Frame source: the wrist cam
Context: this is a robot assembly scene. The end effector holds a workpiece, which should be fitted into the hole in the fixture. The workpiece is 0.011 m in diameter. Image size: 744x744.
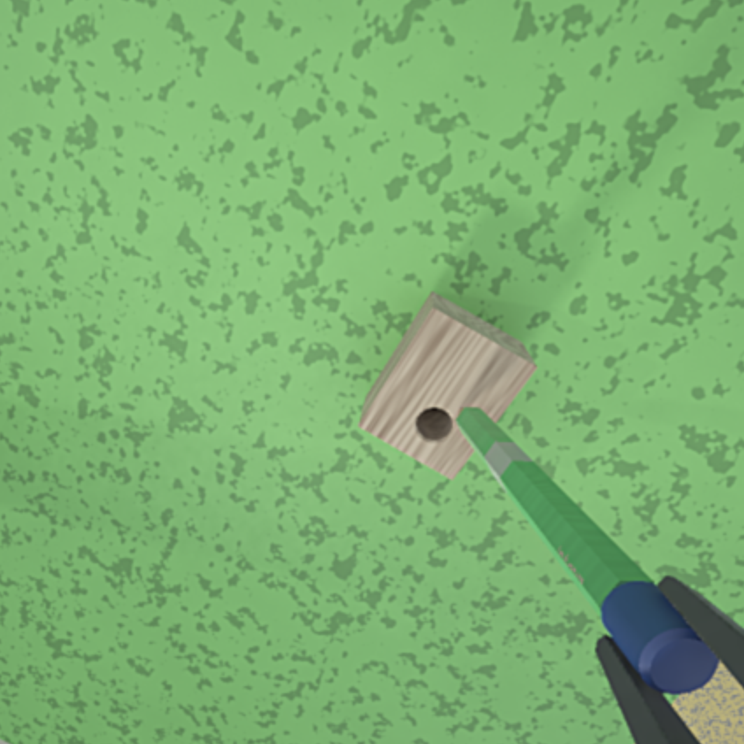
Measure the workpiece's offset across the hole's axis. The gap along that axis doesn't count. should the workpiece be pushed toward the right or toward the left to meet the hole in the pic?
toward the left
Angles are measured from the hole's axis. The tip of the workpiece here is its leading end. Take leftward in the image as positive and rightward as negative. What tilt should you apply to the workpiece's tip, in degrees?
-10°
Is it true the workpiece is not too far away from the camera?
Yes
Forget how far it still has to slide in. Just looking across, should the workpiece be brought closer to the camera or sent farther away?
farther away
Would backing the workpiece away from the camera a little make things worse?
No
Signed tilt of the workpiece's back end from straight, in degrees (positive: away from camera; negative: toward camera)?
-5°
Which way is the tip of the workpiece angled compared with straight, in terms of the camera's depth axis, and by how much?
Away from the camera, 5°
